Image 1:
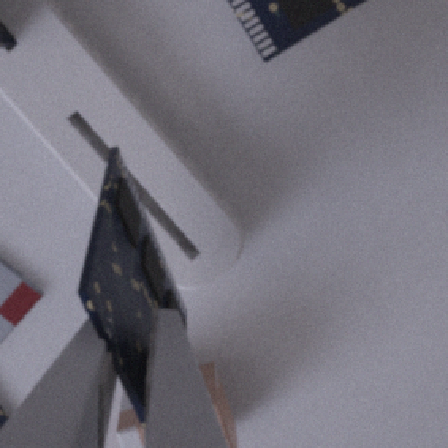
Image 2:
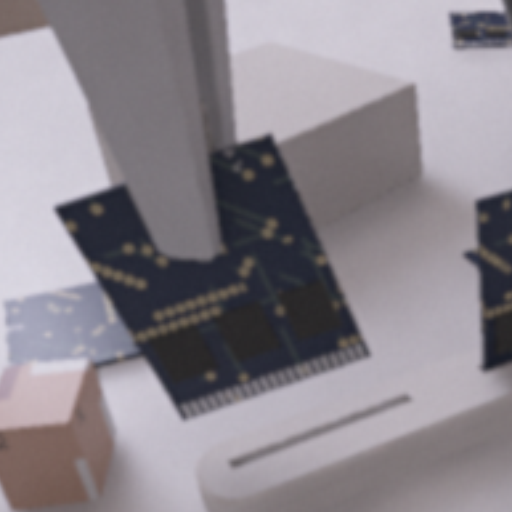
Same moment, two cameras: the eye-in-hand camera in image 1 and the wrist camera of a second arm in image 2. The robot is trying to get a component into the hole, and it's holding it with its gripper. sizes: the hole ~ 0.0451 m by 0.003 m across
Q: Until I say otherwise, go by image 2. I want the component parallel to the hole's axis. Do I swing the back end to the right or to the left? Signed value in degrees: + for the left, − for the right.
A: -14

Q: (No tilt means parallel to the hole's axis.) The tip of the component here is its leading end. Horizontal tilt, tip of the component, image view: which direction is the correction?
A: Left

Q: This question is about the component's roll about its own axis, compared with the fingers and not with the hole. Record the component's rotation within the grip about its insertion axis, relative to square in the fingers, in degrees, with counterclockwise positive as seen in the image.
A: +21°

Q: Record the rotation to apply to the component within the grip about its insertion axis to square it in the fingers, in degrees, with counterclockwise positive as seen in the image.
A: -21°

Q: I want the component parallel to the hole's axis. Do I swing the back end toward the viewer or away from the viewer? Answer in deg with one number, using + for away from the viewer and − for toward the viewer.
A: -7

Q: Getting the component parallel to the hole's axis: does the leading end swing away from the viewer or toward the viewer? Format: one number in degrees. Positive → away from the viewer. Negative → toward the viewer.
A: 7

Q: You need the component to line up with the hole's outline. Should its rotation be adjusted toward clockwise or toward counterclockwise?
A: It should be adjusted toward counterclockwise.

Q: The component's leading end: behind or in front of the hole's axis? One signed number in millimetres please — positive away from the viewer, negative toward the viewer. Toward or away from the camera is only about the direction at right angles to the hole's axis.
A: -0.8
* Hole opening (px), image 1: (135, 186)
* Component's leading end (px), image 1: (150, 232)
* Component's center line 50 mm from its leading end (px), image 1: (136, 390)
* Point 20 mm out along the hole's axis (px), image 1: (129, 205)
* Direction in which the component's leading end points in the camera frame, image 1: [-0.01, -0.41, 0.91]
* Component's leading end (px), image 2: (277, 387)
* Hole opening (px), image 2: (324, 428)
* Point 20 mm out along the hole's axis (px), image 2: (312, 359)
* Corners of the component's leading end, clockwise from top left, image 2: (185, 417), (369, 353), (370, 357), (184, 421)
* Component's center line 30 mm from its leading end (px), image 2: (216, 271)
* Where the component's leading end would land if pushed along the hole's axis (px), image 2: (288, 438)
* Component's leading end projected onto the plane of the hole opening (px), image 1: (153, 216)
